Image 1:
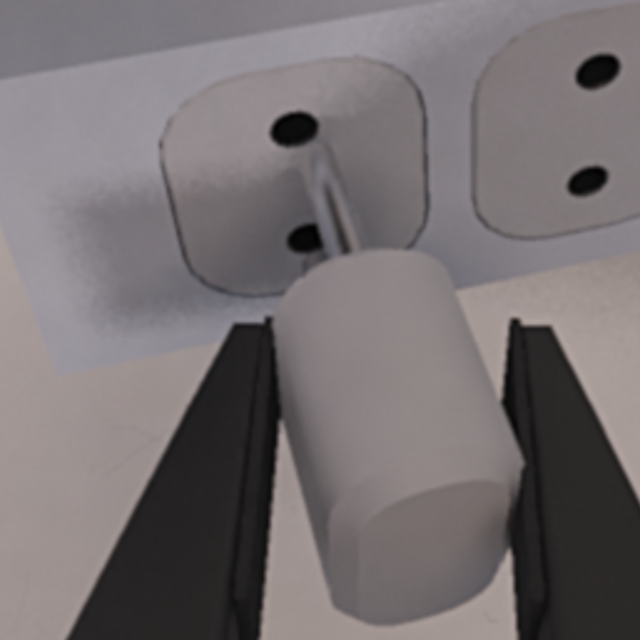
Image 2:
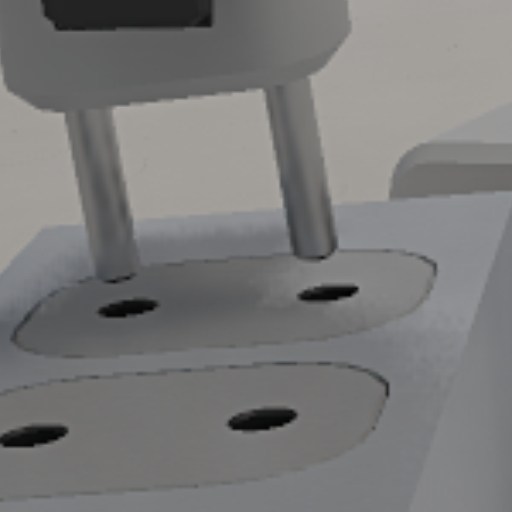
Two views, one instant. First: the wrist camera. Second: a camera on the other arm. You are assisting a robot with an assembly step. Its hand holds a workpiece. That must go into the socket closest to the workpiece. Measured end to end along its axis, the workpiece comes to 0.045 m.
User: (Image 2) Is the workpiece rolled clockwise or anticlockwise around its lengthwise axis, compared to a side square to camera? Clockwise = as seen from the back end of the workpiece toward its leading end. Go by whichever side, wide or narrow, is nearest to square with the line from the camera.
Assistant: clockwise

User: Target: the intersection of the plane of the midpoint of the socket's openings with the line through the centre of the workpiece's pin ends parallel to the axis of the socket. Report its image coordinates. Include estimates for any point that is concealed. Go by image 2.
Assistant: (221, 304)

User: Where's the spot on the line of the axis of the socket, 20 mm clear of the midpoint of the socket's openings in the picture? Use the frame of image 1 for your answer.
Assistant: (335, 315)

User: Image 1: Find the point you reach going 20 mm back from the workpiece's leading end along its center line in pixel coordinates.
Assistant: (361, 344)

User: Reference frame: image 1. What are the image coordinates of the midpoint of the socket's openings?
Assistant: (302, 186)

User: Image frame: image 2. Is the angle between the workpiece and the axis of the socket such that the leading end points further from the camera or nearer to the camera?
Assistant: further

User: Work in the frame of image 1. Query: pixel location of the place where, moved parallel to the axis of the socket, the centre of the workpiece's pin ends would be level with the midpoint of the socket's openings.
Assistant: (310, 187)

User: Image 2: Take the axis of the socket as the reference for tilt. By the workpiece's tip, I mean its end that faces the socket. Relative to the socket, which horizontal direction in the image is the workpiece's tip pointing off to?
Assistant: Right

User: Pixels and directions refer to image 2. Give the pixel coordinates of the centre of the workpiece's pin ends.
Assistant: (217, 266)

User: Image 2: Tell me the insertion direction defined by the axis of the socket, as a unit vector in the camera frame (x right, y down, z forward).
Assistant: [0.10, 0.98, 0.15]

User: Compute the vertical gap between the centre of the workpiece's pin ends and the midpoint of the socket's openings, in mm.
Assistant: 3.6 mm

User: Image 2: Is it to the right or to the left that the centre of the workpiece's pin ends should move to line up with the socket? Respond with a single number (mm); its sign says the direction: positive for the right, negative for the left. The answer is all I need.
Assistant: 0.6

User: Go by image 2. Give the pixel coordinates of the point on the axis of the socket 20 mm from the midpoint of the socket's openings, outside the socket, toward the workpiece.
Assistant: (203, 91)

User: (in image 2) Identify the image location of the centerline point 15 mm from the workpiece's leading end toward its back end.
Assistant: (189, 111)

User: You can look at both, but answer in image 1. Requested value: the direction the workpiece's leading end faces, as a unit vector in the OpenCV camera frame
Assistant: [-0.30, -0.70, 0.65]

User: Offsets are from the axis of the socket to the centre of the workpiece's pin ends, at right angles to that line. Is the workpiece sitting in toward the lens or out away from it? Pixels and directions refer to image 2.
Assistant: in

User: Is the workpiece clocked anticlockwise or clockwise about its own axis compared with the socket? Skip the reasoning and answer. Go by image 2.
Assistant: clockwise

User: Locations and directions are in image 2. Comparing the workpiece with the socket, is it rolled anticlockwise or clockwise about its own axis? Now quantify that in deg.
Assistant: clockwise, 3°

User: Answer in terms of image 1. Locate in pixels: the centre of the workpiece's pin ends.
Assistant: (316, 208)

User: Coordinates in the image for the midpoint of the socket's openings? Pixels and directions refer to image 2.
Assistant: (227, 300)

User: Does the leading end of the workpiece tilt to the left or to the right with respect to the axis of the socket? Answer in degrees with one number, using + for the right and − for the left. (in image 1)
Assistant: -3
